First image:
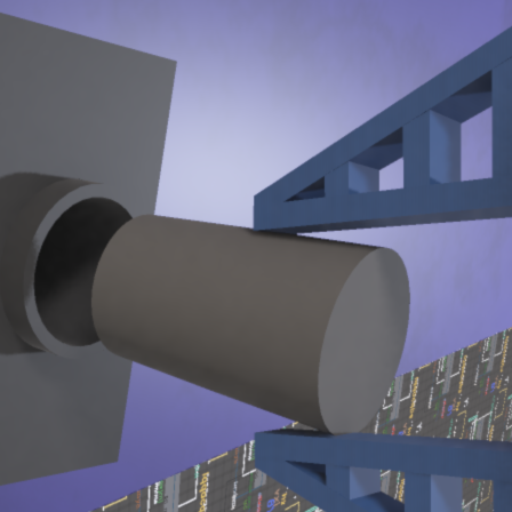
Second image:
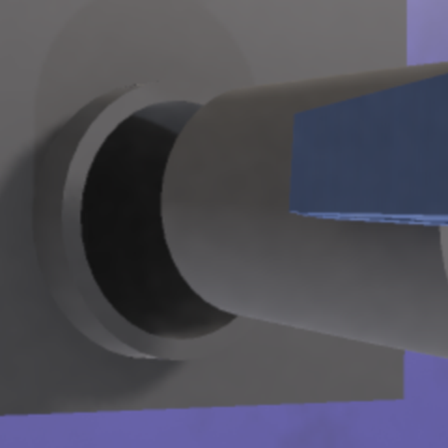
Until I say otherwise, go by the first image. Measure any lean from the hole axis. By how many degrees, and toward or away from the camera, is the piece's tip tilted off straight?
4 degrees, toward the camera.
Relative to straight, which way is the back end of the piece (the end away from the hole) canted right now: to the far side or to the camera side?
Far side
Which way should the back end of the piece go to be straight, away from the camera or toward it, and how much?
Toward the camera, 4 degrees.
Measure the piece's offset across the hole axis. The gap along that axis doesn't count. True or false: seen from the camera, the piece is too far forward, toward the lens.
True
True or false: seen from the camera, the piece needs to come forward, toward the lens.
False
